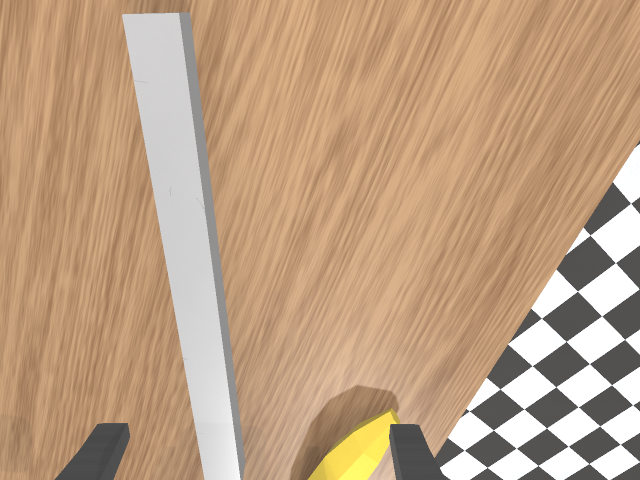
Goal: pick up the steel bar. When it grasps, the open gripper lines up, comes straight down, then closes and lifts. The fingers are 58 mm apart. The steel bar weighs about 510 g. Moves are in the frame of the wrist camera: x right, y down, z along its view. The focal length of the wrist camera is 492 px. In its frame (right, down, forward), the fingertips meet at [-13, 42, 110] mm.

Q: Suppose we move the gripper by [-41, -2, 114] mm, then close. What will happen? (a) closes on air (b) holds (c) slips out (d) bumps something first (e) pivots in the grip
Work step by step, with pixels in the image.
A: Open fingertips: [135, 327] and [263, 328]
Their height above the table: 5 mm
Way in: clear.
The fingers overlap it by 11 mm from their tips.
Width at the pads: 17 mm
Once gripped, the pads press on it head-on.
Weight: about 510 g
Center of mass: [199, 296], 19 mm horizontally from the middle of where it's gripped
The pads can hold that.
Answer: b
